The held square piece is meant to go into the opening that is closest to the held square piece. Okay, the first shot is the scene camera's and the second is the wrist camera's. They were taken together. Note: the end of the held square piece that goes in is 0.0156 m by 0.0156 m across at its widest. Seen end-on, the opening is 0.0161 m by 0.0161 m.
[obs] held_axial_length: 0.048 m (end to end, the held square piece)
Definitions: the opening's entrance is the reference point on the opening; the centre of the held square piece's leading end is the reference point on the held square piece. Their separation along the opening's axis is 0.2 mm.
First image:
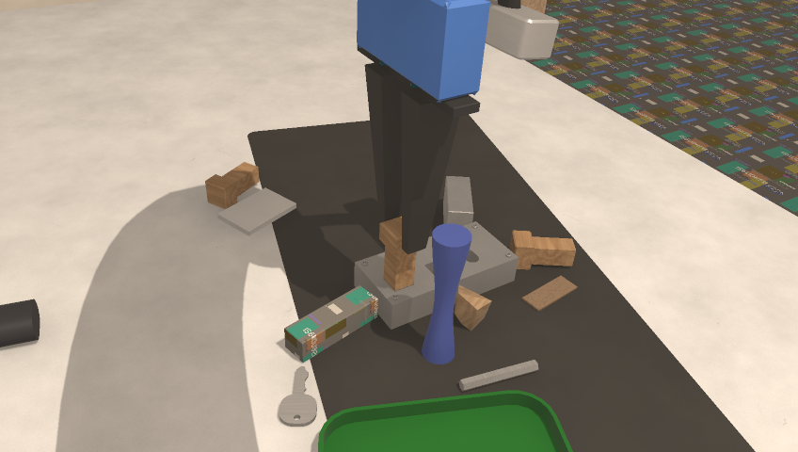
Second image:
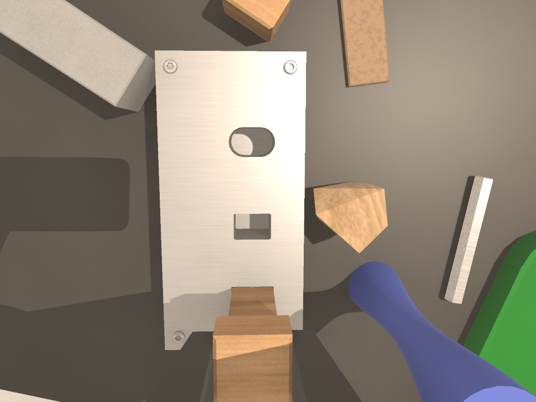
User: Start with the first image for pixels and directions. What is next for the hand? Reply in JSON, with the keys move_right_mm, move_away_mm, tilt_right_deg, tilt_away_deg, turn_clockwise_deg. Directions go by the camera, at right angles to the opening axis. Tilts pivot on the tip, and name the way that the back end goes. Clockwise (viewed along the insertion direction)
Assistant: {"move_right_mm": 0.1, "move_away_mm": 0.1, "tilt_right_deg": 0, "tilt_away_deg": 0, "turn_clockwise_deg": 0}
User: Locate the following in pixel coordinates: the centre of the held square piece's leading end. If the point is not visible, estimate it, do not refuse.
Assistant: (398, 281)
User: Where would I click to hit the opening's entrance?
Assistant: (398, 281)
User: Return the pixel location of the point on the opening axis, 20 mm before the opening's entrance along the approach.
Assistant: (400, 259)
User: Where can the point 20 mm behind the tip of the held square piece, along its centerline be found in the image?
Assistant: (400, 259)
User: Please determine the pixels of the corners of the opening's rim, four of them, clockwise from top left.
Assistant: (383, 278), (402, 271), (414, 284), (395, 291)
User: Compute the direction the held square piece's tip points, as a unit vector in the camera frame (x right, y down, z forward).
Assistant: [-0.05, 0.81, 0.58]
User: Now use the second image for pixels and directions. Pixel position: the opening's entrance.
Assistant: (252, 306)
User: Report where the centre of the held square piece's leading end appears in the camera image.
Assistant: (252, 307)
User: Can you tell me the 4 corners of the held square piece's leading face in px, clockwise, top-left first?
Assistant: (232, 288), (273, 287), (273, 326), (232, 327)
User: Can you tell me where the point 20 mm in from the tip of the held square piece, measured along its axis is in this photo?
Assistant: (252, 329)
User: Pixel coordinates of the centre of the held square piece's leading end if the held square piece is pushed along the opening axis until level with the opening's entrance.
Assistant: (252, 307)
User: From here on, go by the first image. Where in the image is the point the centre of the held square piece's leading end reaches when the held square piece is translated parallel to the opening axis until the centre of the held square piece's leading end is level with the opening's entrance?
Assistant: (398, 281)
